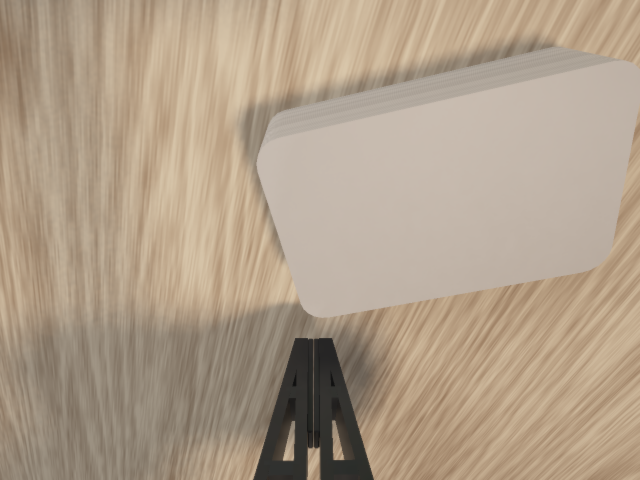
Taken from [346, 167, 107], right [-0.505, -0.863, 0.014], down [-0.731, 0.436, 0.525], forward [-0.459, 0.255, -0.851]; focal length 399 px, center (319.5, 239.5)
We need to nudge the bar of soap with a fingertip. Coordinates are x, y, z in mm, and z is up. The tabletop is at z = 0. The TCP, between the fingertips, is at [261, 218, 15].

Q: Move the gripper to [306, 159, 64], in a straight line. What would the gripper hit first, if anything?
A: Nothing

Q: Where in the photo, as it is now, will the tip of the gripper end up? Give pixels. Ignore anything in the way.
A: [522, 266]

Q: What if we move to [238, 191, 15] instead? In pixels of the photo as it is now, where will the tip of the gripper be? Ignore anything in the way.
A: [417, 362]

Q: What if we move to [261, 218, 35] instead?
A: [313, 402]
